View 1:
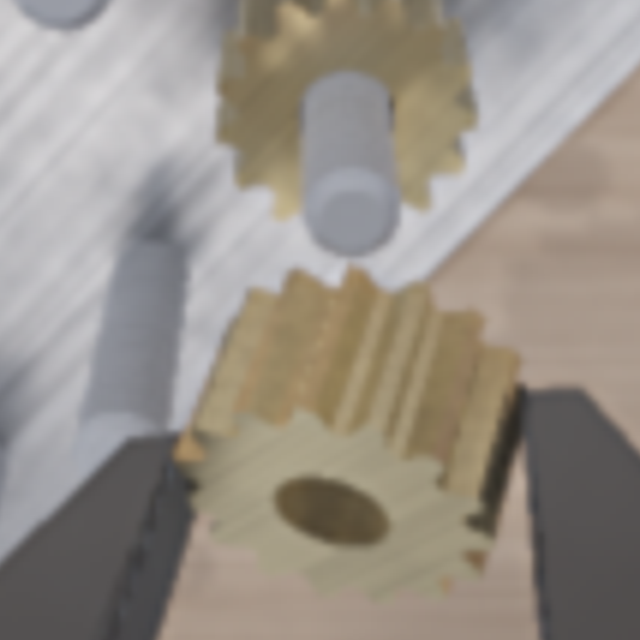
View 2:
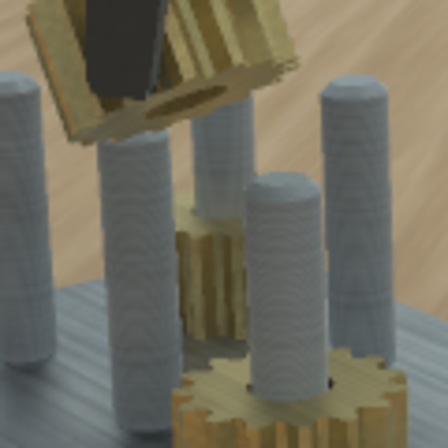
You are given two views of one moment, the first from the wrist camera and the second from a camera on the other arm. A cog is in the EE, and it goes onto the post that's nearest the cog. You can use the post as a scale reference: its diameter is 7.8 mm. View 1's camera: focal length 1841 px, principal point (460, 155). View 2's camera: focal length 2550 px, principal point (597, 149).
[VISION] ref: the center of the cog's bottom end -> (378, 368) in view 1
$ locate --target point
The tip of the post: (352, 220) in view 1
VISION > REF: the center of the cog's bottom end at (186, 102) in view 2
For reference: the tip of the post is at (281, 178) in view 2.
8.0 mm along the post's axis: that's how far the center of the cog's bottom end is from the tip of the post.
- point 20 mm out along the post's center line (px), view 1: (359, 344)
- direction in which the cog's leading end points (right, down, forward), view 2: [0.35, 0.93, -0.09]

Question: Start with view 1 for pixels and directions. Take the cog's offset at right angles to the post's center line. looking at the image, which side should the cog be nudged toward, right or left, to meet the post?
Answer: left
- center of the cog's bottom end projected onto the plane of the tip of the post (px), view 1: (375, 319)
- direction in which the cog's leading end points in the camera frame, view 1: [0.22, -0.70, 0.68]
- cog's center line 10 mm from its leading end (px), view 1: (343, 476)
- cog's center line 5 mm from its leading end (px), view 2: (168, 54)
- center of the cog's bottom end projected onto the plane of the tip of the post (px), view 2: (190, 180)

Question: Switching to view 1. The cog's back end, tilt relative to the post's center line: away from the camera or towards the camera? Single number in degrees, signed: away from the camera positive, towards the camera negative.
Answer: 23

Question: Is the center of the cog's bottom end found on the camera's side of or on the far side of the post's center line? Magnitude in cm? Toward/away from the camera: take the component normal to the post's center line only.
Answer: far side, 0.88 cm

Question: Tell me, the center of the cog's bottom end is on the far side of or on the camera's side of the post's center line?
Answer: far side

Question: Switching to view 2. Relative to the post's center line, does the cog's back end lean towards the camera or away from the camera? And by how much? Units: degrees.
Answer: away, 24°

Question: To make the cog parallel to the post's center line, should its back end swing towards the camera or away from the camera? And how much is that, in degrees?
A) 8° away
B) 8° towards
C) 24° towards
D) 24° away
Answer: C
